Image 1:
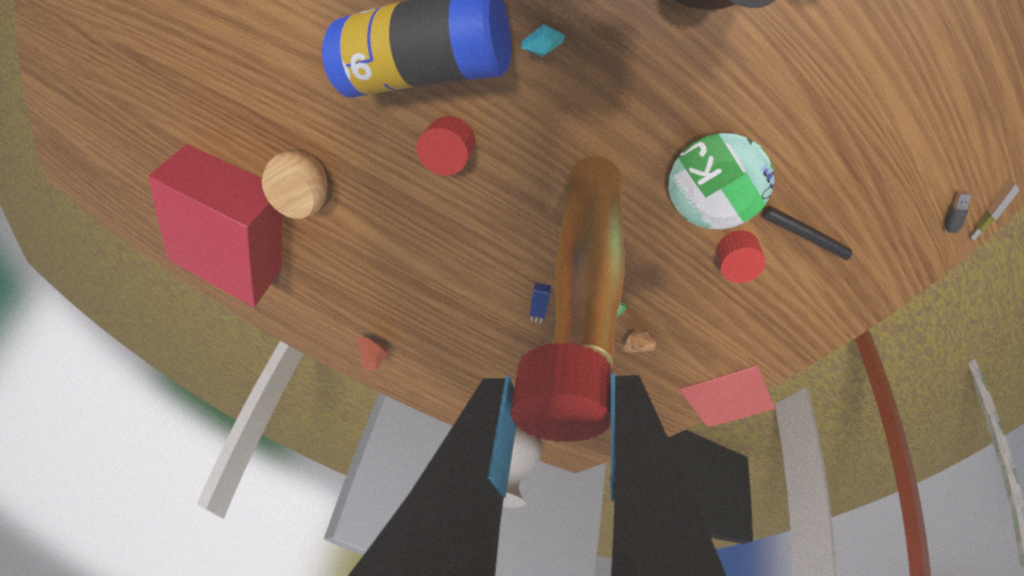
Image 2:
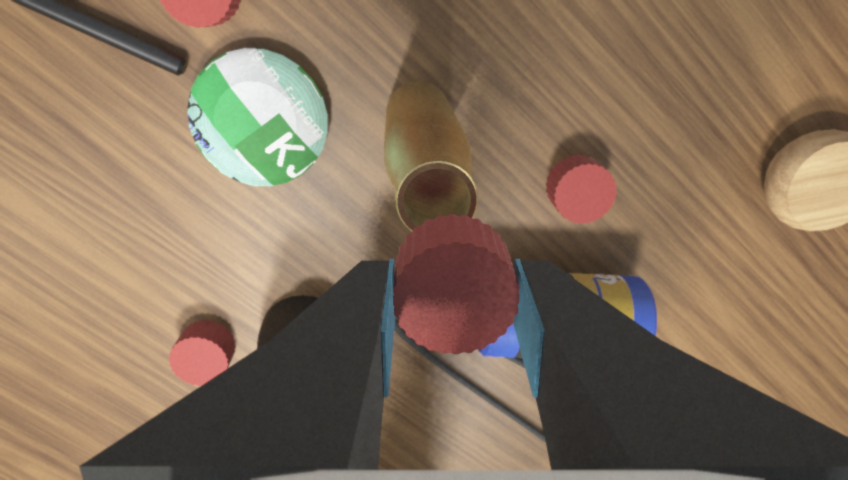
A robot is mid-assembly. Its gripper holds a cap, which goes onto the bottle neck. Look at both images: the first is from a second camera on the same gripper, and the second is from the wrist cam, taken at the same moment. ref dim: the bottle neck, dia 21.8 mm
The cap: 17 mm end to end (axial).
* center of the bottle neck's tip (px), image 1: [581, 363]
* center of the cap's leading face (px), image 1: [564, 372]
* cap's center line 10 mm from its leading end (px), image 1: [562, 400]
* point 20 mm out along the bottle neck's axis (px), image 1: [576, 414]
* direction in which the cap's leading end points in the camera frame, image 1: [0.13, -0.69, 0.71]
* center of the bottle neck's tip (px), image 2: [437, 201]
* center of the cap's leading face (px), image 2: [452, 267]
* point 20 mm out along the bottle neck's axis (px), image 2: [443, 229]
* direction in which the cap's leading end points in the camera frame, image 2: [0.00, -0.40, 0.92]
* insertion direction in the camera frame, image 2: [-0.05, -0.39, 0.92]
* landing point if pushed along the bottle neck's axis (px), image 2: [448, 247]
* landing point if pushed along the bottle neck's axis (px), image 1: [568, 339]
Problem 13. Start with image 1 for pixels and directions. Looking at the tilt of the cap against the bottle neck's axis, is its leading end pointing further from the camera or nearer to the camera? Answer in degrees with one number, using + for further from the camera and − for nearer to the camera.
1
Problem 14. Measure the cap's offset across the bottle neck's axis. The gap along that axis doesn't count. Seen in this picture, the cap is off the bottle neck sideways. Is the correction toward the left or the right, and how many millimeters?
Toward the right, 5 mm
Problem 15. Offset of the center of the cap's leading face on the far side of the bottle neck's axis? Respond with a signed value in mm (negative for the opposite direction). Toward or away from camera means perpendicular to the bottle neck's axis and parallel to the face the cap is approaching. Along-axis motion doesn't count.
-13
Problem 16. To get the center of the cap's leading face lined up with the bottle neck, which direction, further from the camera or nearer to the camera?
further
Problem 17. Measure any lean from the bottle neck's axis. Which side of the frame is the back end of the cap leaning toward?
Right
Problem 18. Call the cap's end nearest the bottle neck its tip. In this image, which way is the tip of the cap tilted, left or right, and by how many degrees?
Left, 3 degrees
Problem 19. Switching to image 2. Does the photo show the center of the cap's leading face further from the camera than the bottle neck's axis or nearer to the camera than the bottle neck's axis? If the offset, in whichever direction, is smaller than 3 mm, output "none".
further
